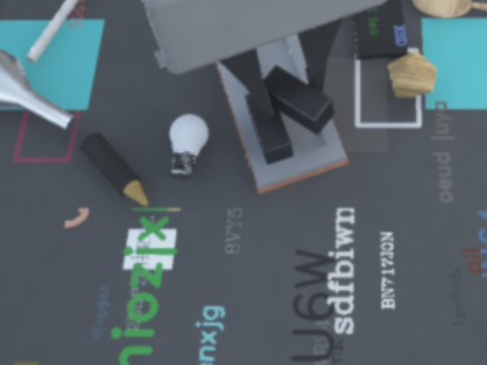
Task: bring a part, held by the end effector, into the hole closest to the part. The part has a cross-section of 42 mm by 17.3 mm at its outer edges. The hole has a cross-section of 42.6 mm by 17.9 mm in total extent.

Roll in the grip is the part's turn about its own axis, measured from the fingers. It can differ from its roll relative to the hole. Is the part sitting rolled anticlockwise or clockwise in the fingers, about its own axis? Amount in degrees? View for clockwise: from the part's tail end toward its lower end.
anticlockwise, 30.8°
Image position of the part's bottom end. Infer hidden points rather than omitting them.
[298, 107]
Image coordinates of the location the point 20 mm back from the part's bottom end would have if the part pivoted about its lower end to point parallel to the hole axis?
[296, 92]
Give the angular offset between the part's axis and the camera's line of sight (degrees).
27.0°
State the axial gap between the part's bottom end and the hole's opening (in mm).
19.8 mm
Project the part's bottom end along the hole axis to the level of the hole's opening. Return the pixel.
[300, 122]
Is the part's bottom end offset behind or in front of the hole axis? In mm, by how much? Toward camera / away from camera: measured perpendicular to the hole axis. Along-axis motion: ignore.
in front, 0.7 mm
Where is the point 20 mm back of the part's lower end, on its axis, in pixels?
[294, 92]
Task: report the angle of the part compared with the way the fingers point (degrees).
26.3°
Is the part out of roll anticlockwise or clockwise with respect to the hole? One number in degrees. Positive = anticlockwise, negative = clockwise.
+34.2
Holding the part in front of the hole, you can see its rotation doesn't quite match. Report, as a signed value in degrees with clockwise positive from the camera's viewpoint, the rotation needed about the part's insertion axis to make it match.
+34.2 degrees
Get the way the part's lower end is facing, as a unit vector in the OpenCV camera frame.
[0.06, 0.48, 0.88]
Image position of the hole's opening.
[302, 121]
